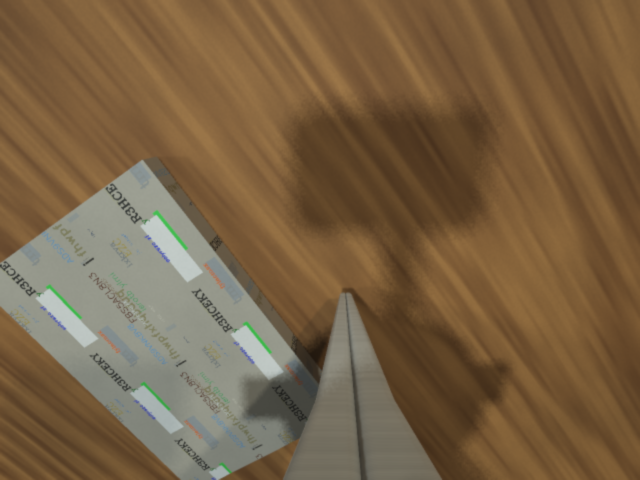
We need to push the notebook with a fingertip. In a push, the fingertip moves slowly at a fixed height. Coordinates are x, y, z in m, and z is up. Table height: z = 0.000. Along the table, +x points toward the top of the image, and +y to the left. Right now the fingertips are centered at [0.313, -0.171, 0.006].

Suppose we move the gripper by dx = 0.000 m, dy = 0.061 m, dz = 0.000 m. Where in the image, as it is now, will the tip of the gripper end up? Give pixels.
[197, 298]

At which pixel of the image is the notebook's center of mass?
[177, 345]

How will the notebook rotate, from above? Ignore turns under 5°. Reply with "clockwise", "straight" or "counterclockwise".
counterclockwise
